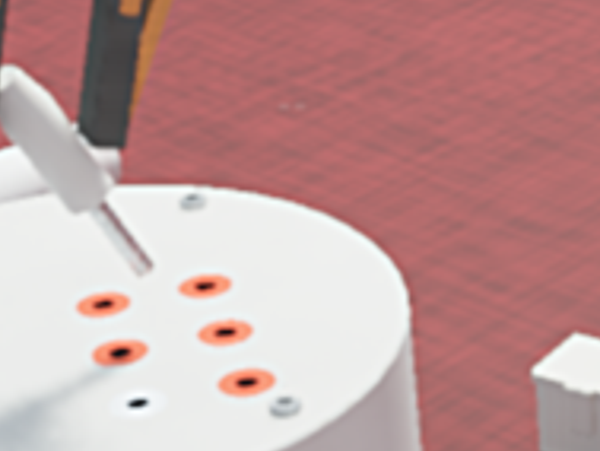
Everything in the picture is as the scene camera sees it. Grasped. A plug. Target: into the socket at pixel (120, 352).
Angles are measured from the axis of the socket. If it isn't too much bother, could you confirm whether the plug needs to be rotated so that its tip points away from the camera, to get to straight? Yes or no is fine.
No
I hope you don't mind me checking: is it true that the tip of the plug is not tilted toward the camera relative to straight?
Yes
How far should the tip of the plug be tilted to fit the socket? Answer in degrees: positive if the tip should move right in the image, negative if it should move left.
-24.1°
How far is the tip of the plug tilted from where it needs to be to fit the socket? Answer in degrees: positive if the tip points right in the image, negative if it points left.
+24.1°
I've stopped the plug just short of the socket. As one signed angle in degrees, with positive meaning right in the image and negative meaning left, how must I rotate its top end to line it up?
24.1°
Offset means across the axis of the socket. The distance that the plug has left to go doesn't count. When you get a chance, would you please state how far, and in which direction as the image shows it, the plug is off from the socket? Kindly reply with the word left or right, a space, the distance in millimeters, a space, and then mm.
right 6.5 mm
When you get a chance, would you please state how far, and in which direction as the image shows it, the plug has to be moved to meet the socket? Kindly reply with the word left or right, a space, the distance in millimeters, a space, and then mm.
left 6.5 mm
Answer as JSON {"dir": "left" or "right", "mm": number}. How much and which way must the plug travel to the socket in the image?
{"dir": "left", "mm": 6.5}
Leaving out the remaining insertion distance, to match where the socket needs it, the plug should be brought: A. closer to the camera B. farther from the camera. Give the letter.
A
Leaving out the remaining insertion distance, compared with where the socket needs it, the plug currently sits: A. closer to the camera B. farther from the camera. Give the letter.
B
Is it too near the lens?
No
